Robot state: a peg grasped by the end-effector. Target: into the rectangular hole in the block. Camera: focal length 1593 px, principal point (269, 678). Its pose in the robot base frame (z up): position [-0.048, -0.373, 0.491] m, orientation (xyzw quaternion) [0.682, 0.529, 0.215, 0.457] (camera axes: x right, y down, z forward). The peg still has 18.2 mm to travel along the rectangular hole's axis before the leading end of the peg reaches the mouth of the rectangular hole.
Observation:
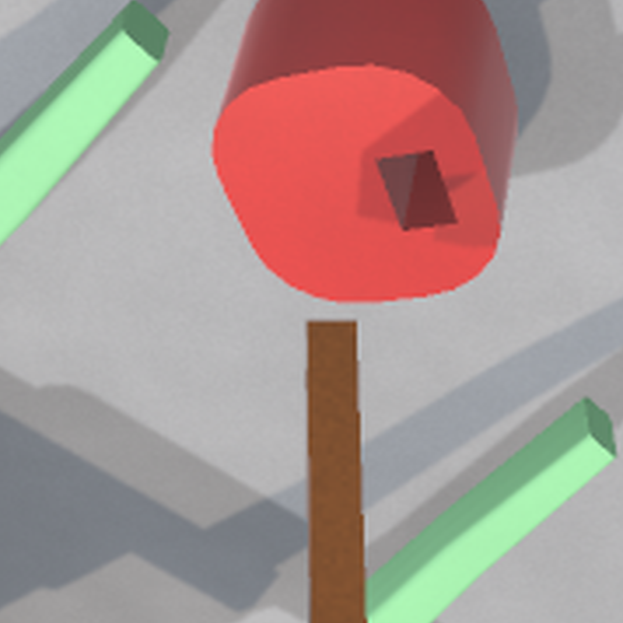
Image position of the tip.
(330, 347)
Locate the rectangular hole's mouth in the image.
(417, 191)
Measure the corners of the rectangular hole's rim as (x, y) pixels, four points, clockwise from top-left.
(374, 159), (432, 150), (458, 223), (402, 231)
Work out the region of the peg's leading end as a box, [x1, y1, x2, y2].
[305, 319, 356, 375]
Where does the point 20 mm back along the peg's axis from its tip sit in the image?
(333, 493)
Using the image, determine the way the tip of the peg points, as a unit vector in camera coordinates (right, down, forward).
[0.00, -0.88, 0.48]
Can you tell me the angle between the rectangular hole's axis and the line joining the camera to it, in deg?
43
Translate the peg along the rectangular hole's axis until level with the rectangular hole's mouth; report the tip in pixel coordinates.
(356, 233)
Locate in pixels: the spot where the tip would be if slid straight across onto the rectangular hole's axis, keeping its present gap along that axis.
(392, 308)
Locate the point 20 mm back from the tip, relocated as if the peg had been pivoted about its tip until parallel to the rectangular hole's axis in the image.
(298, 487)
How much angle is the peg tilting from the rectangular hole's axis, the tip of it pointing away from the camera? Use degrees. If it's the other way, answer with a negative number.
0
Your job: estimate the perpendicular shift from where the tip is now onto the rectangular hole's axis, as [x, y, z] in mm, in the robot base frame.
[-4.8, 9.0, 0.0]
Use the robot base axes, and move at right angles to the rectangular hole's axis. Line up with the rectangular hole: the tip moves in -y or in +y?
+y
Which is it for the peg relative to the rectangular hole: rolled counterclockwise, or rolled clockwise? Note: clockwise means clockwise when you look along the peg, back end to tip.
clockwise
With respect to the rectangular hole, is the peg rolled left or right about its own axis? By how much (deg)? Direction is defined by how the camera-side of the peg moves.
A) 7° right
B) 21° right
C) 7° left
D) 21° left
B
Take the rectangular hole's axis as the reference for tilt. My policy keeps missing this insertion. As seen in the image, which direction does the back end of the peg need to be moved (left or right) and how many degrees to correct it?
Left, 11 degrees
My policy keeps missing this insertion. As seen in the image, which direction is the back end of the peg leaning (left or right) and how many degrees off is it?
Right, 11 degrees
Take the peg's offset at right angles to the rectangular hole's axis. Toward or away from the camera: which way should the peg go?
Toward the camera
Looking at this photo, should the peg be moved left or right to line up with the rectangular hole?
It should be moved right.
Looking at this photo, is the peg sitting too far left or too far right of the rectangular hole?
It's sitting too far left.
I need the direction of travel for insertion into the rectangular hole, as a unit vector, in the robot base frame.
[0.00, 0.00, -1.00]
